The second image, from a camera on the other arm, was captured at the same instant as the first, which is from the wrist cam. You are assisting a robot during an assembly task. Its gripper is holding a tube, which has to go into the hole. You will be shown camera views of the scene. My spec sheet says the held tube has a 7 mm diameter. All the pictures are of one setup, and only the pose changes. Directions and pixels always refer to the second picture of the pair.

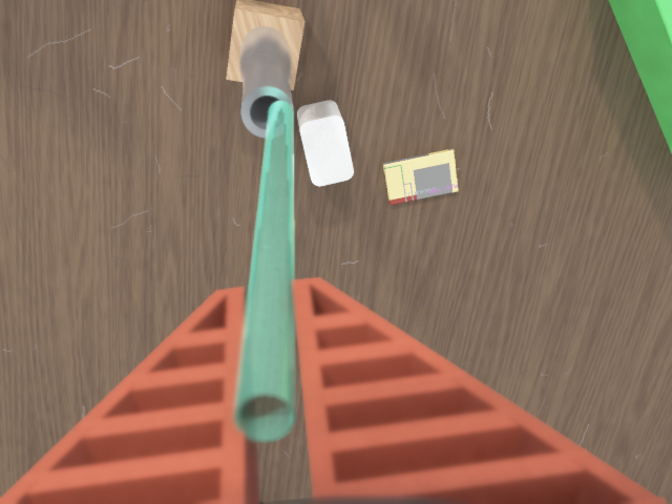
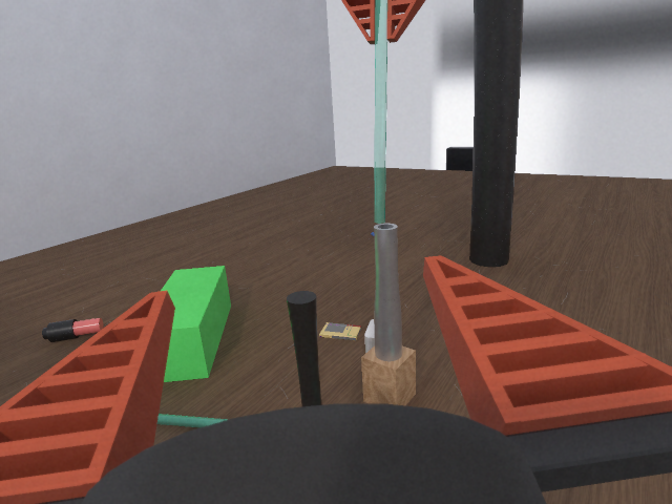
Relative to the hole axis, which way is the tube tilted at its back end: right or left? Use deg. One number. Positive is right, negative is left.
2
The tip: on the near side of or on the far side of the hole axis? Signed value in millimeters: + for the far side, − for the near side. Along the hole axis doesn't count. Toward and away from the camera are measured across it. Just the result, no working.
0.7
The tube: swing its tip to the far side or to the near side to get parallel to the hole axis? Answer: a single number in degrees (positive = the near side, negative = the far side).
1
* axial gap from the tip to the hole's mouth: 3.1 mm

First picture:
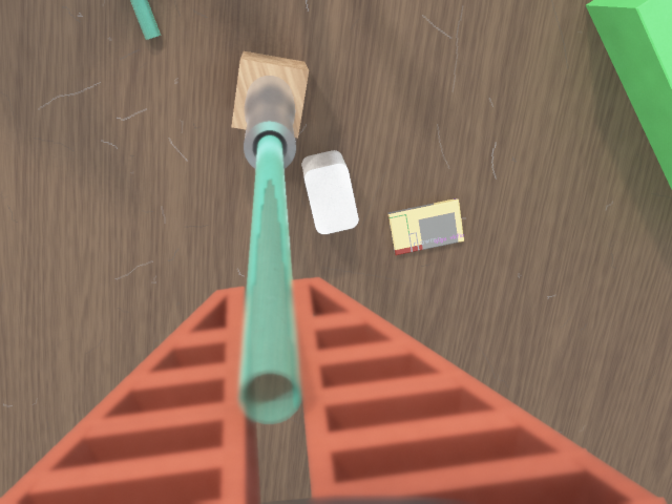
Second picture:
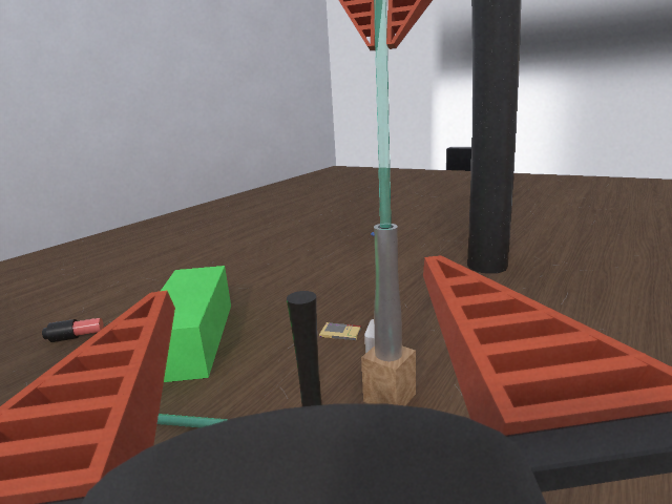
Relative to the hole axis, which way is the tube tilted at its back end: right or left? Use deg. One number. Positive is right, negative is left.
0
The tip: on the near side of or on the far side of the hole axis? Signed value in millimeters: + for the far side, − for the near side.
0.0
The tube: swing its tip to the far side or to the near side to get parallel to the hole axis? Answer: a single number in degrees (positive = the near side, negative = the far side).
0
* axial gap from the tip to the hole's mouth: 0.1 mm

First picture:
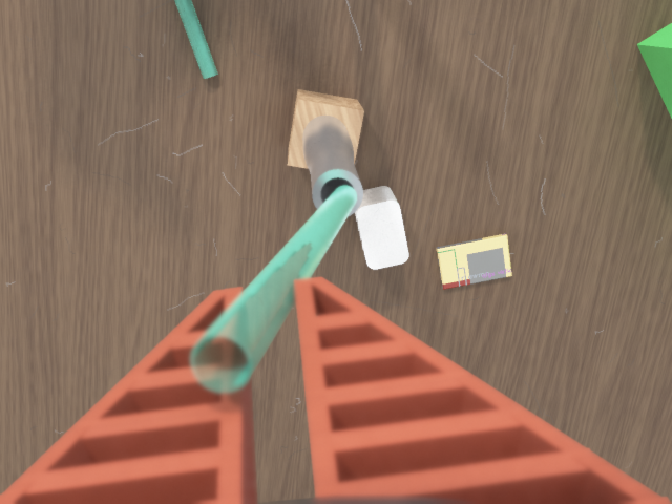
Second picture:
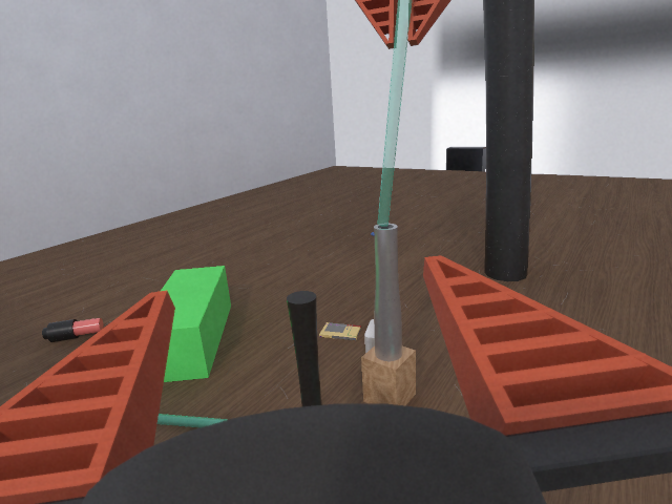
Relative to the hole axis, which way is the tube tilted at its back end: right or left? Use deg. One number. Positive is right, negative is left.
6
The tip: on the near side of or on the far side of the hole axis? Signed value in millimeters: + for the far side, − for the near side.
1.3
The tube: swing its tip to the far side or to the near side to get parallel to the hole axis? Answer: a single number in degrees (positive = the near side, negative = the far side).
10
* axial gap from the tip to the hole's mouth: 1.4 mm

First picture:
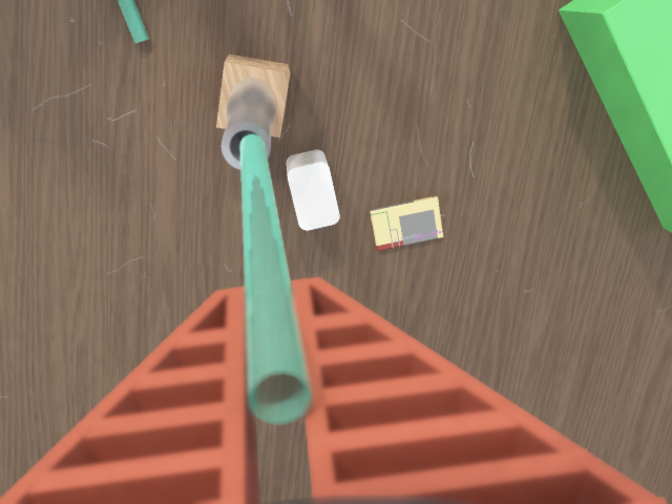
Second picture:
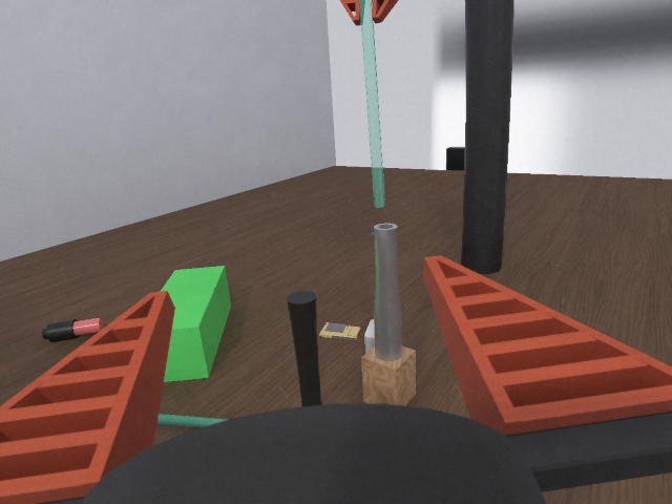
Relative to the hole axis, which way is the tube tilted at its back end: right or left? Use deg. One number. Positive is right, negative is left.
-2
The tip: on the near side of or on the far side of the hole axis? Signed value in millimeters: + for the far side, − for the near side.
-1.8
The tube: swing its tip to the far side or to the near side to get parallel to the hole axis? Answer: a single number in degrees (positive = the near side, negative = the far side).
-1
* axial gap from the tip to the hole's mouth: 13.8 mm

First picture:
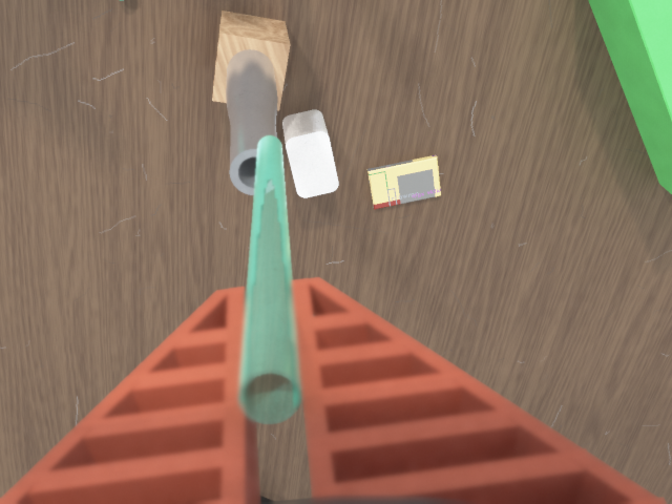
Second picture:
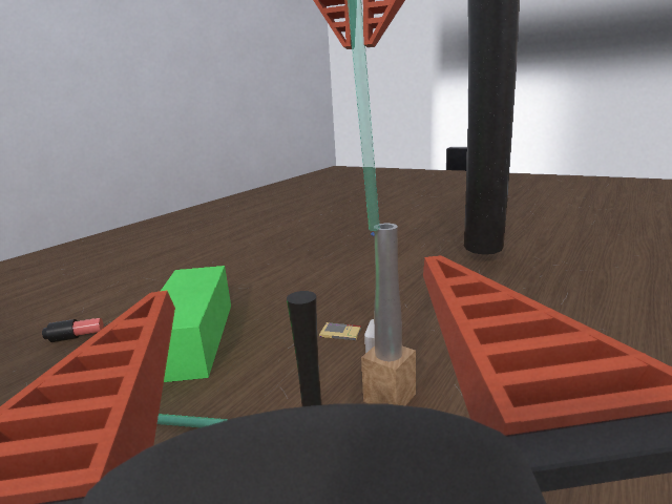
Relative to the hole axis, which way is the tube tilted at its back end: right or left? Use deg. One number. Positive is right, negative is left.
-3
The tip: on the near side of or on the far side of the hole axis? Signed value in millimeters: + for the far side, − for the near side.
-5.8
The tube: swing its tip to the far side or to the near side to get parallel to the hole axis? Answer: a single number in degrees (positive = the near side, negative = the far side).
11
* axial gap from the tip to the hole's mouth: 0.8 mm

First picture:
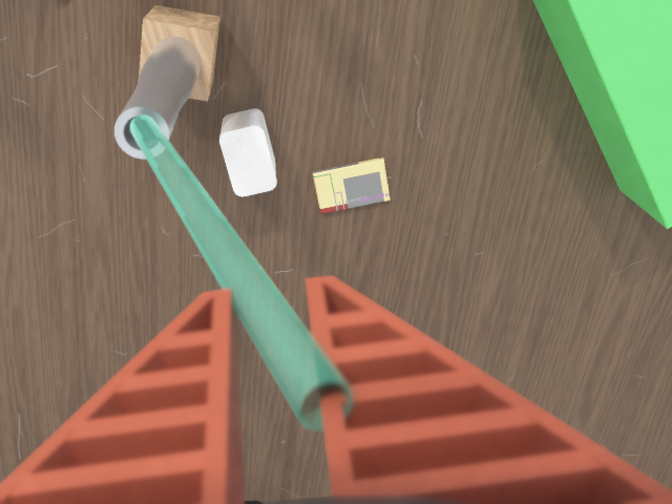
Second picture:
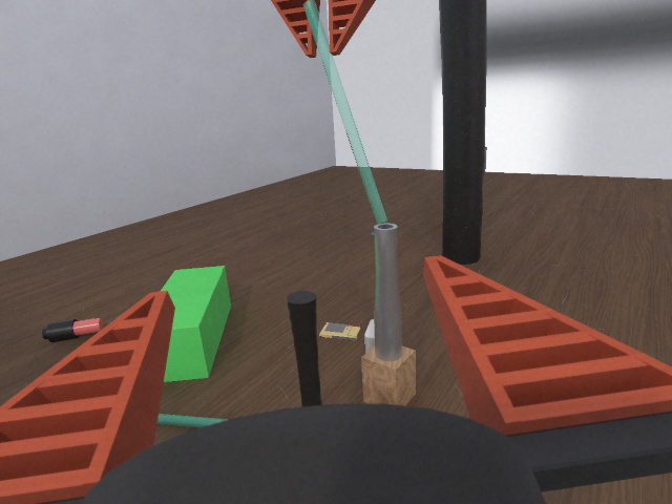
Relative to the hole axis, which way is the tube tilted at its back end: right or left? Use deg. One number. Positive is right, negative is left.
-17
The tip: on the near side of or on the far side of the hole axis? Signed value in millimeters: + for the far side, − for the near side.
-2.2
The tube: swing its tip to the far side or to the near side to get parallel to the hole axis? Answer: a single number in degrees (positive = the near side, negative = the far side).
-5
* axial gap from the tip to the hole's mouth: 3.9 mm
